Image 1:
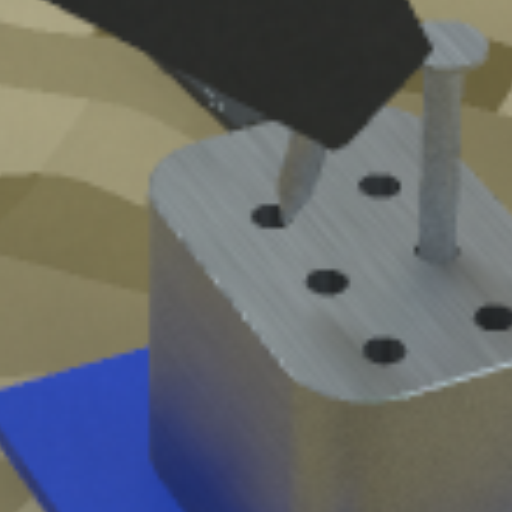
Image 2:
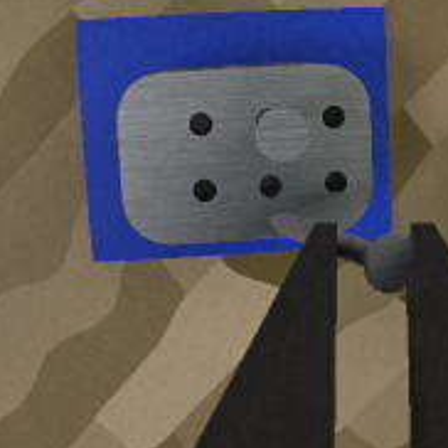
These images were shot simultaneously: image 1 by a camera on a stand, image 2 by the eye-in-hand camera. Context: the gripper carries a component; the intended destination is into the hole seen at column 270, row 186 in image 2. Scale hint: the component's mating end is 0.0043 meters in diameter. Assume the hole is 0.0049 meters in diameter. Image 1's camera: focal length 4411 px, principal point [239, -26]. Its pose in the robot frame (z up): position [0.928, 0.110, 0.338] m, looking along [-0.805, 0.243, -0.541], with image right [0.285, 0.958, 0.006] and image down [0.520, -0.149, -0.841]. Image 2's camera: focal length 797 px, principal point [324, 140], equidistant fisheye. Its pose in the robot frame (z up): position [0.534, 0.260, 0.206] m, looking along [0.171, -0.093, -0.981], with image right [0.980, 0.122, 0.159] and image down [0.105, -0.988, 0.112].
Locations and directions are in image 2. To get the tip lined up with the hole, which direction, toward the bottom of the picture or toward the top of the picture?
up

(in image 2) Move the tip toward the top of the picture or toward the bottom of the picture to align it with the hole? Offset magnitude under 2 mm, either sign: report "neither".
up

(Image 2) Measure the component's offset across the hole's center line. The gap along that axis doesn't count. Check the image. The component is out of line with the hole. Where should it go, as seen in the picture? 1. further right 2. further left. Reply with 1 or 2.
1

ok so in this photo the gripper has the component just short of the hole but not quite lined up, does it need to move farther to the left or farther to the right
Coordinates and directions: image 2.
farther to the right

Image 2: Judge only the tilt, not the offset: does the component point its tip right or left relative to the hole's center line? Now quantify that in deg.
21 degrees left

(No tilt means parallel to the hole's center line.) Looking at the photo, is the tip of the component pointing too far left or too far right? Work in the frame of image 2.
It's pointing too far left.

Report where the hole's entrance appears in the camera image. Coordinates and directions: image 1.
[327, 282]

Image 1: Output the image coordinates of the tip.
[285, 221]

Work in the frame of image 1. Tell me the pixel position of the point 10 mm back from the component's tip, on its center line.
[301, 168]

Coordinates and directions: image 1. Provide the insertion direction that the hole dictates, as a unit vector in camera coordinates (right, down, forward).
[-0.01, 0.84, 0.54]

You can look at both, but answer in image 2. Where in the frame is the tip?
[270, 218]

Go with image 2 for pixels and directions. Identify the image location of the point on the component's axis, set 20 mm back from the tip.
[320, 237]

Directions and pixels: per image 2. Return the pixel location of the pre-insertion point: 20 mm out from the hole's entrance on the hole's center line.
[280, 204]

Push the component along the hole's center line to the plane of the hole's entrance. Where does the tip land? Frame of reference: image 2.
[266, 209]

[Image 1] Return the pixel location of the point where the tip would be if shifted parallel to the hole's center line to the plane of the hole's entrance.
[284, 287]

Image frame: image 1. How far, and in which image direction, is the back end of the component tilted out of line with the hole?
10° to the right

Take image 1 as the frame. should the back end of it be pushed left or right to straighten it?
left
